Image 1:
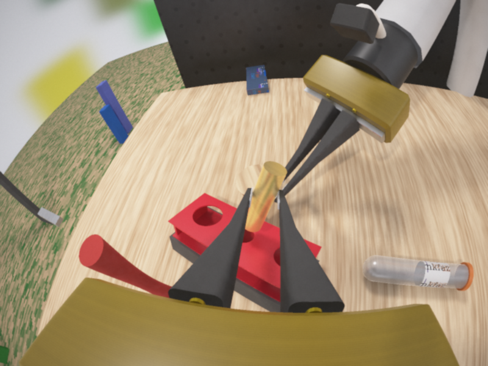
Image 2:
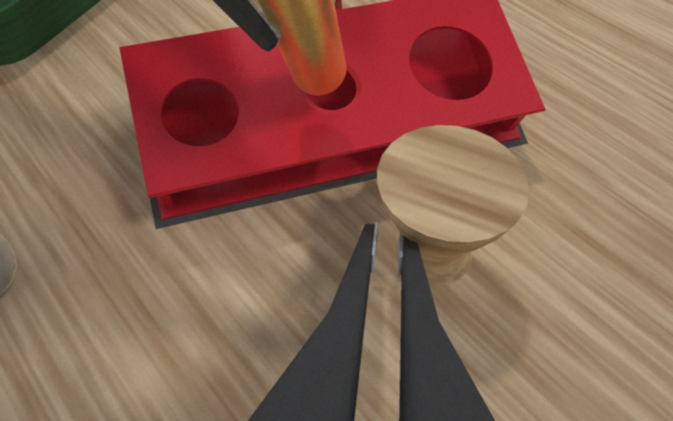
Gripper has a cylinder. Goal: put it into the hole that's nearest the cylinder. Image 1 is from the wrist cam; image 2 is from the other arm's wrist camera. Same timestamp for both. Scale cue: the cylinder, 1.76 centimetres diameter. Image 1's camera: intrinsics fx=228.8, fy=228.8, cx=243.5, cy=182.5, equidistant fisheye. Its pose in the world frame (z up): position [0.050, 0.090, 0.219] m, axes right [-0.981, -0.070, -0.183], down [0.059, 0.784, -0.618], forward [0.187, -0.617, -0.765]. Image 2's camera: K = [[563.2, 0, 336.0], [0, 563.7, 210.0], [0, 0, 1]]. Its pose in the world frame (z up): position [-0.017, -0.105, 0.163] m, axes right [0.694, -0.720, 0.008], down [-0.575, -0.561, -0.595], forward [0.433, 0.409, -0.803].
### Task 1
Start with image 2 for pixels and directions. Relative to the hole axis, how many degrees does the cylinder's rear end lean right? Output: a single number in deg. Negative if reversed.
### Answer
-10

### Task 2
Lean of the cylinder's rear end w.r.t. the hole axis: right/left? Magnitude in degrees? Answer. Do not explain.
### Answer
10° left

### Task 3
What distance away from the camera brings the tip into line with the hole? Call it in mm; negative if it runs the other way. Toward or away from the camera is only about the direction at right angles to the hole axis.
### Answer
4.3

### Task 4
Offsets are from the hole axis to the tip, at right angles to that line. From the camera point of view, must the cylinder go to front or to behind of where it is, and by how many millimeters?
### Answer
To behind, 4.3 mm

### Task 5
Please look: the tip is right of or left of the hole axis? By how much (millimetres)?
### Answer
4.7 mm left

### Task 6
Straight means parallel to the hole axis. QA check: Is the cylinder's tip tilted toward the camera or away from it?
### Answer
The tip is tilted 12° away from the camera.
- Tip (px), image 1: (251, 224)
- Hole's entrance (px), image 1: (244, 234)
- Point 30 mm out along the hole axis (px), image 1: (244, 210)
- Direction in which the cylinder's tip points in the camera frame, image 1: [-0.26, 0.76, 0.59]
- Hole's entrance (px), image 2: (330, 85)
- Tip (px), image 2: (318, 68)
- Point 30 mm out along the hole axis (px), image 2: (339, 31)
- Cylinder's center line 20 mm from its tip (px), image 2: (309, 40)
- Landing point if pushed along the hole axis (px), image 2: (315, 94)
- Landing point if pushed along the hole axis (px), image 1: (251, 236)

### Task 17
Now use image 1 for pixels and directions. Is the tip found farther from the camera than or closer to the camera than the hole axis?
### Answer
Closer
